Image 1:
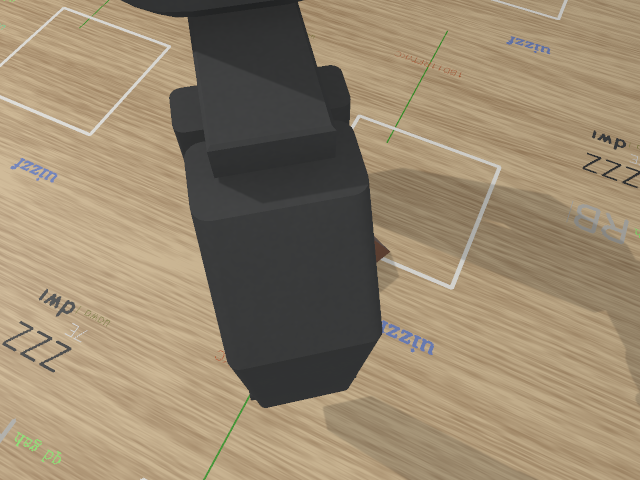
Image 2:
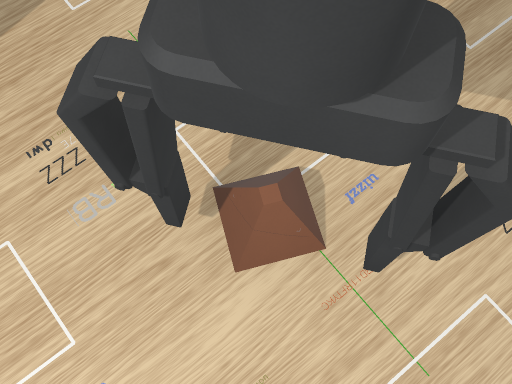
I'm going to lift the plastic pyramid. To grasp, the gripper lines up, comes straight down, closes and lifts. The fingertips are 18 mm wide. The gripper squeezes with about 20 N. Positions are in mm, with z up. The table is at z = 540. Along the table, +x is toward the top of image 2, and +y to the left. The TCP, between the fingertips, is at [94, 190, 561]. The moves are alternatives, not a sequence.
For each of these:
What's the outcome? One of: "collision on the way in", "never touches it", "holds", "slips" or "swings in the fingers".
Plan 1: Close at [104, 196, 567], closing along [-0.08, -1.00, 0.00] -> slips
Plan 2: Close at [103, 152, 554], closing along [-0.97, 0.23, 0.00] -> never touches it
